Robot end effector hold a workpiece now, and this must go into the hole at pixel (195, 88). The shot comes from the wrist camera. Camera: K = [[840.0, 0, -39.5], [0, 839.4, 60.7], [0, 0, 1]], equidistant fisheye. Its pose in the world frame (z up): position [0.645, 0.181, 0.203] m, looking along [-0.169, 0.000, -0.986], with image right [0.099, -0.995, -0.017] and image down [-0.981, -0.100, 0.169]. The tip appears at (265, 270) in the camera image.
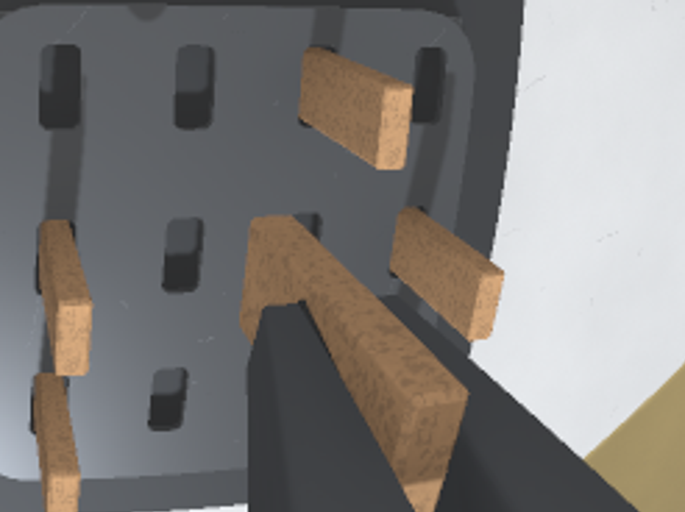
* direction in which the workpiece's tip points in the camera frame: [0.02, -0.16, 0.99]
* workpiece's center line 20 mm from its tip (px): (320, 340)
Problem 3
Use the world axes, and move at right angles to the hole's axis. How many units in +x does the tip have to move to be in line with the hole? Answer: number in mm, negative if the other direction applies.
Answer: 10
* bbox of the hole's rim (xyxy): [172, 45, 216, 130]
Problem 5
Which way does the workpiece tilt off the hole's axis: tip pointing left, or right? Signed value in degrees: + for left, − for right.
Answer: 0
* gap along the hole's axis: 76 mm
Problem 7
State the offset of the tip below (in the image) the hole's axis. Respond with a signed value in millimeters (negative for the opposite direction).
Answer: 9
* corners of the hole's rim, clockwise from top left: (176, 45), (216, 45), (212, 129), (172, 130)
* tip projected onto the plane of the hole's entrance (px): (151, 128)
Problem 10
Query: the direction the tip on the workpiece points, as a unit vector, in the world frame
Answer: [-0.01, 0.00, -1.00]
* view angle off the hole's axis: 19°
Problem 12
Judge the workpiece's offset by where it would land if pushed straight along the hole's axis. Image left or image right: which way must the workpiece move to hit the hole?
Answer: Image right
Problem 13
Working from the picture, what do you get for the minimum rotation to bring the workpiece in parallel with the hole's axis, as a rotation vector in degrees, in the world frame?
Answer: [0, 0, 0]
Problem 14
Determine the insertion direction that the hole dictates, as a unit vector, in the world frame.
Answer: [0.00, 0.00, -1.00]
